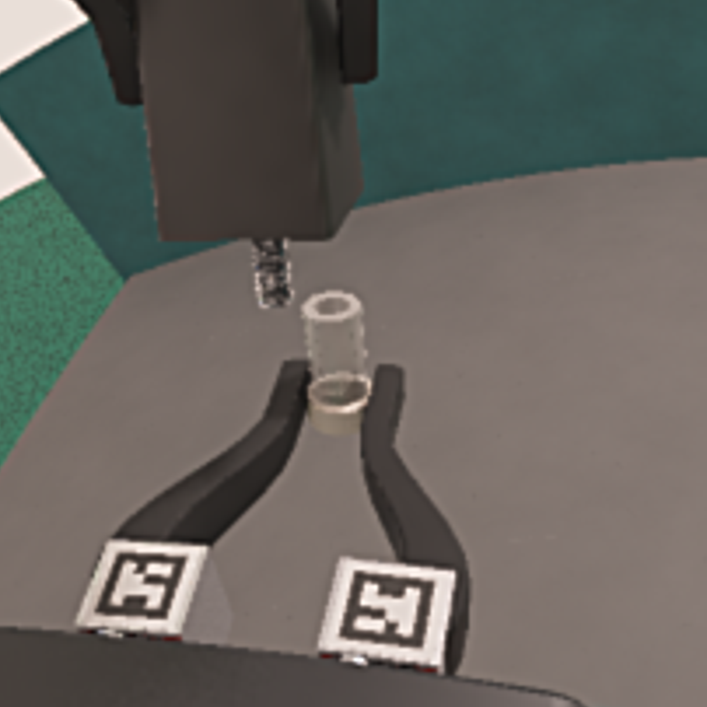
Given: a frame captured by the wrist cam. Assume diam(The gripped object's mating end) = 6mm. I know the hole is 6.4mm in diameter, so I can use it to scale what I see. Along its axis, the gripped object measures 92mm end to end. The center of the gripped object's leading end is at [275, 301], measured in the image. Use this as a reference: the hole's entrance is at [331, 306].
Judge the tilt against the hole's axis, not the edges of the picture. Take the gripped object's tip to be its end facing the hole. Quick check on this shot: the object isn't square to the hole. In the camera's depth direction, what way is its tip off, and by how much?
Toward the camera, 3.7°
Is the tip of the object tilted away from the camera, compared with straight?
No
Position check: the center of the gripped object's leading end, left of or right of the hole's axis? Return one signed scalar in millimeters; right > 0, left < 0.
-9.5
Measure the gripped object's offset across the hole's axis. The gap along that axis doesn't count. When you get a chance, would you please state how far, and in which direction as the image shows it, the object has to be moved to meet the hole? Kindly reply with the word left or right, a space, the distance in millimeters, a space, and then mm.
right 9.5 mm
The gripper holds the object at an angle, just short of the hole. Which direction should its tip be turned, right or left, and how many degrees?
Right, 2.4 degrees
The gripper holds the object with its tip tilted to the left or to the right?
The tip is tilted to the left.
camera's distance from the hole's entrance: 16.1 cm
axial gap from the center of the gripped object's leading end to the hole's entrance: 0.3 mm
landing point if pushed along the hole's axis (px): [275, 302]
